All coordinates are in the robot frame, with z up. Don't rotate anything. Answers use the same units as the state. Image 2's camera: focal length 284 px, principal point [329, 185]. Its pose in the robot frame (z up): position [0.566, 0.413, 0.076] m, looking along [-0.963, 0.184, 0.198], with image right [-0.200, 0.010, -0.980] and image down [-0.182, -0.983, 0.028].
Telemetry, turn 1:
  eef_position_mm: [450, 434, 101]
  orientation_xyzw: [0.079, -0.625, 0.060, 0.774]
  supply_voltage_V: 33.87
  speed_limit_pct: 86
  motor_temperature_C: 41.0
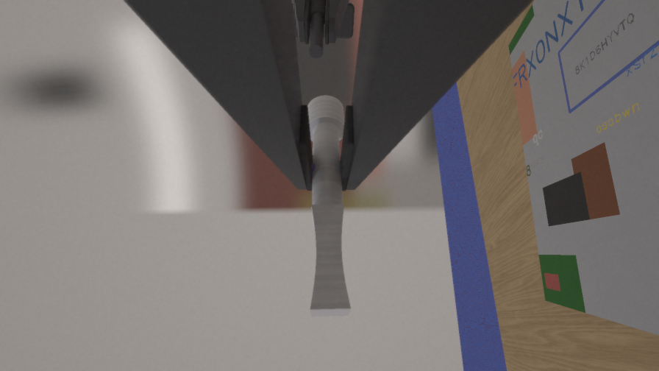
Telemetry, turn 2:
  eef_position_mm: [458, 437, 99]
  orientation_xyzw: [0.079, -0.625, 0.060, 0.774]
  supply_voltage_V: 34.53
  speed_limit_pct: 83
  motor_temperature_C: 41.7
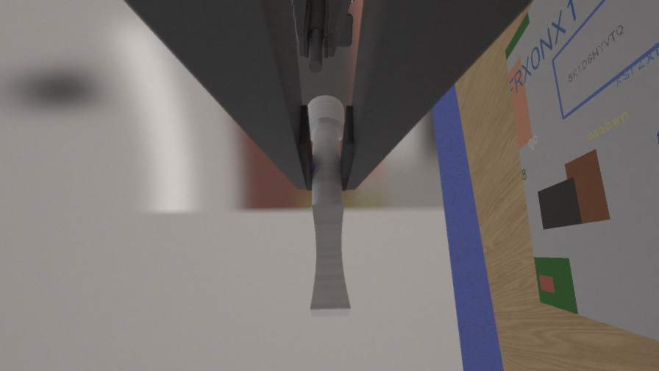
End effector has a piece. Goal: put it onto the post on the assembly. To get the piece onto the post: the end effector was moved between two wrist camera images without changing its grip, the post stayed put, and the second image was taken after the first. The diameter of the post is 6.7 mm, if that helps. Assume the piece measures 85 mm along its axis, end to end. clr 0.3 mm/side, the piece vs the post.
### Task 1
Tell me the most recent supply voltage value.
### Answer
34.53 V
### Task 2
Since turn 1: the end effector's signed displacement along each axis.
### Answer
[8, 3, -2]
